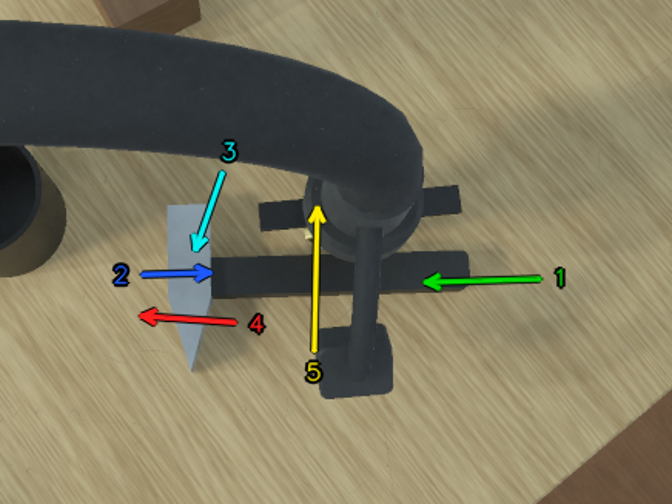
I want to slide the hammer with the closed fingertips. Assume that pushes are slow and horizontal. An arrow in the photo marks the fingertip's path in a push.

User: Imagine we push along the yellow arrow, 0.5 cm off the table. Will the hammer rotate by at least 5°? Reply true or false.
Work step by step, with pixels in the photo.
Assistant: The push goes from (314, 350) to (317, 208).
In the photo, it goes mostly up.
The center of mass is at (204, 273).
The push's line passes right of the center of mass.
Pushing up, right of the center of mass, turns it counterclockwise.
Answer: true
